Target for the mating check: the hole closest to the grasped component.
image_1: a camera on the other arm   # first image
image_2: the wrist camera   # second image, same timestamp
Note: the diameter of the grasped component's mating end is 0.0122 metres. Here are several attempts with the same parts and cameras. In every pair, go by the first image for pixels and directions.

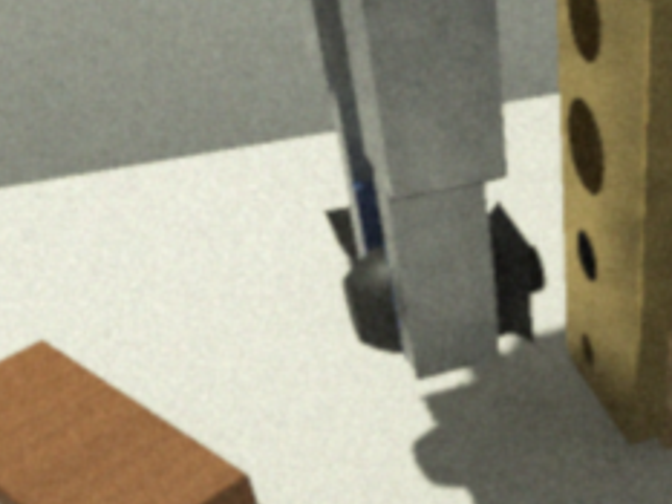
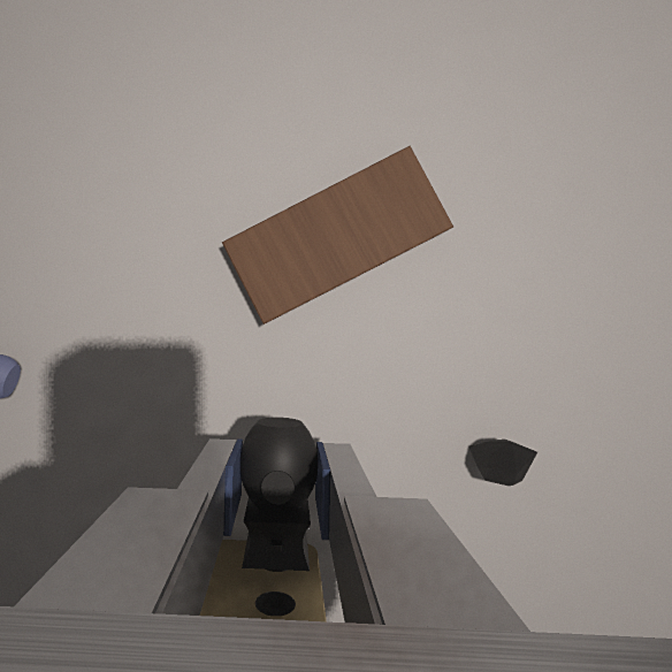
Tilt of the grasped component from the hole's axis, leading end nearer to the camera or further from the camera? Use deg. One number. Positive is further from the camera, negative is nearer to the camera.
0
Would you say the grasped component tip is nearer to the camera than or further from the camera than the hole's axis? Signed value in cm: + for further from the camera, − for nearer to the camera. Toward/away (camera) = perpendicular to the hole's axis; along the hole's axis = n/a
0.00

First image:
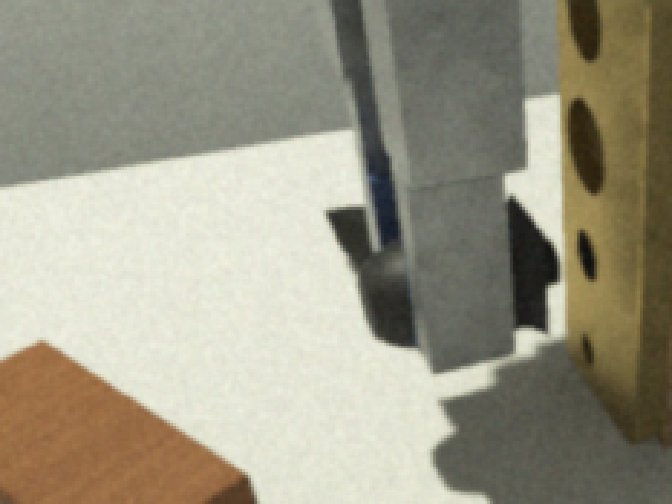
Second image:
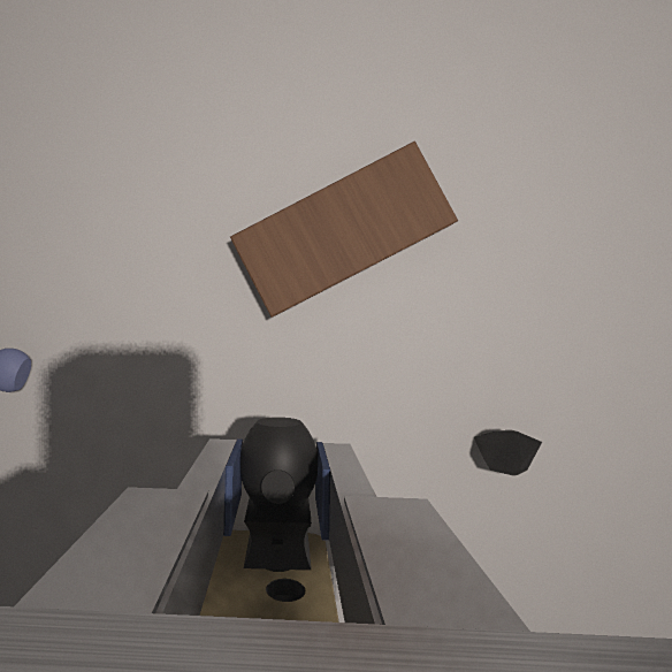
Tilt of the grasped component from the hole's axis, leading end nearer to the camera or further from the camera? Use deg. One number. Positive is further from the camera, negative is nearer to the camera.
0
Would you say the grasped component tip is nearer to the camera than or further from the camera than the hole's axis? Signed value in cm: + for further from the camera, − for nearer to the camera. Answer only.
-0.39

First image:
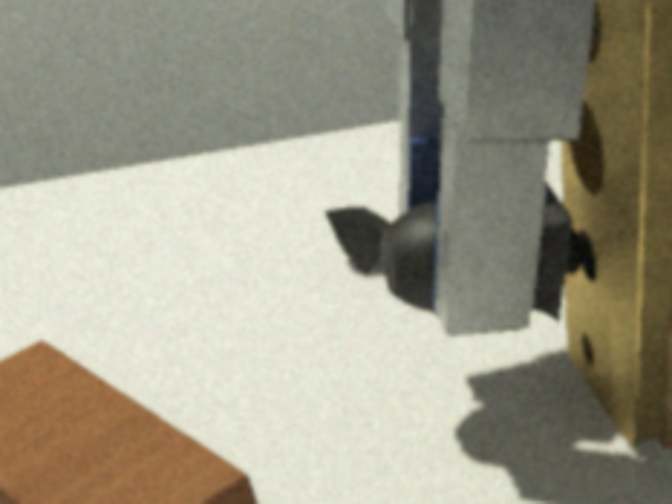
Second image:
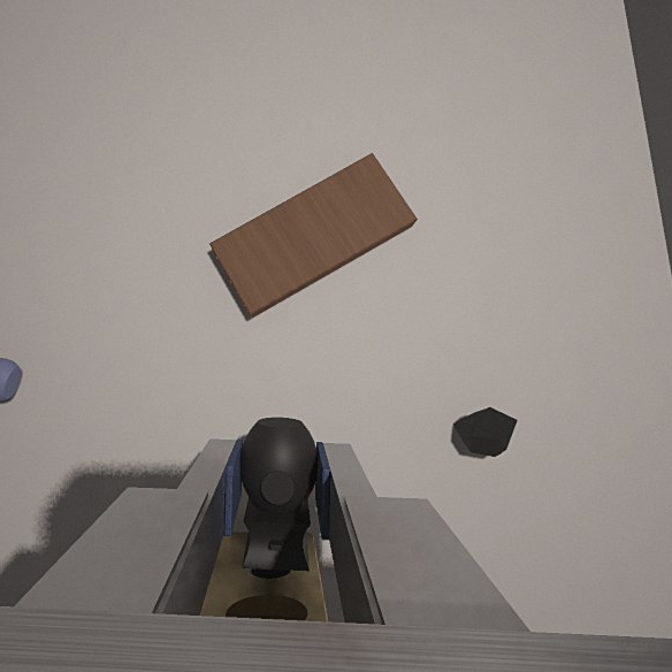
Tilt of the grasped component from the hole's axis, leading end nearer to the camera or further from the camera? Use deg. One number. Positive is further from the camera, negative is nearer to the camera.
2
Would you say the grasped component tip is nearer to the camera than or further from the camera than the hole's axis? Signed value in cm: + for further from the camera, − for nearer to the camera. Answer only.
0.10

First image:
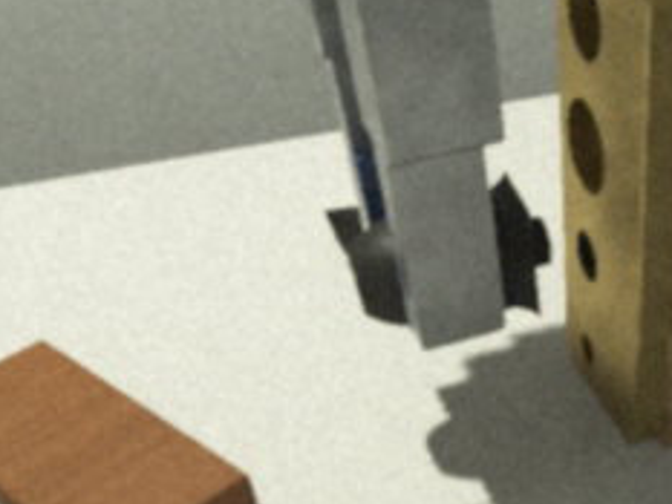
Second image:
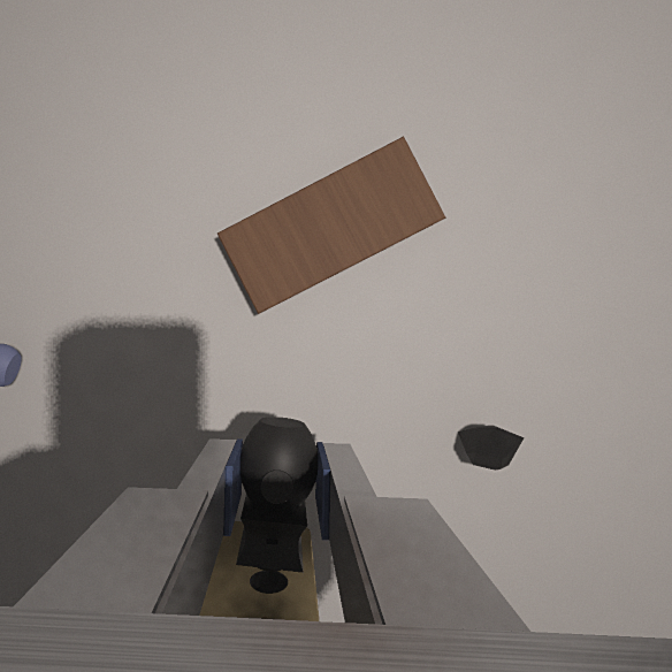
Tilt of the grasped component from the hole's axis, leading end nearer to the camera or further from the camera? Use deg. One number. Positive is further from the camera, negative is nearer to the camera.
-5
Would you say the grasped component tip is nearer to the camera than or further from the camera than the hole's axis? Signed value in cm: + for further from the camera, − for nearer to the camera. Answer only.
-0.38

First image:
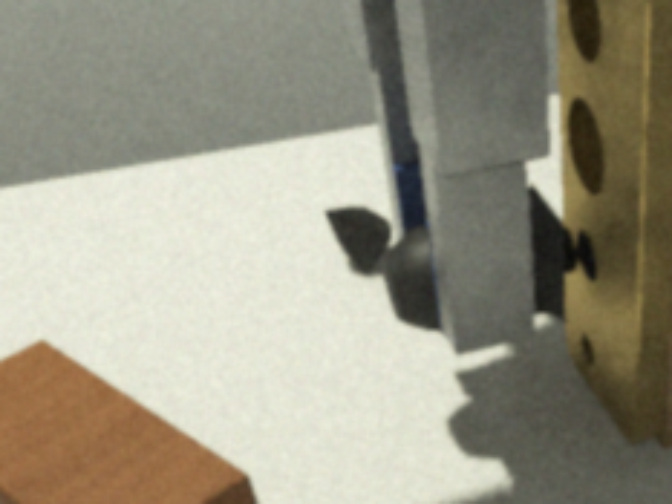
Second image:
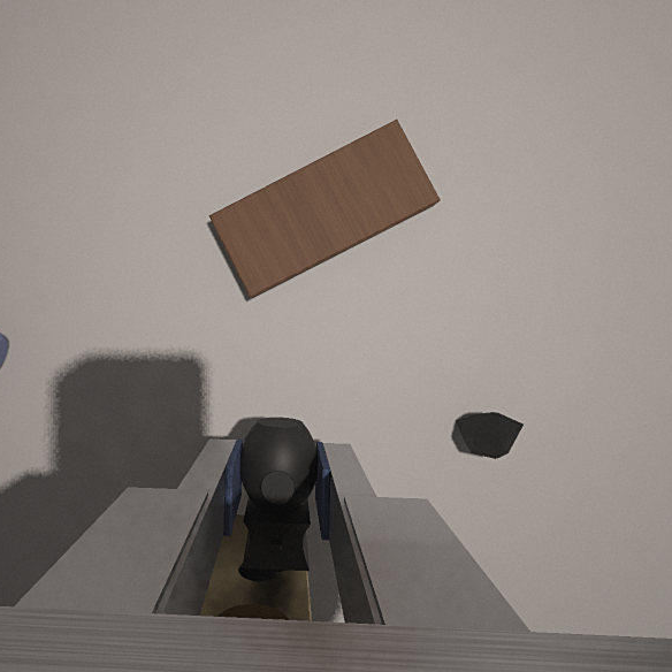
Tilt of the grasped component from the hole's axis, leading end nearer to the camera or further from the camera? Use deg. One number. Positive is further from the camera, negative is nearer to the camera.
0
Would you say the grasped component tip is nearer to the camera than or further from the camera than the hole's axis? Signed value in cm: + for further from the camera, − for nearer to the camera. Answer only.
0.50
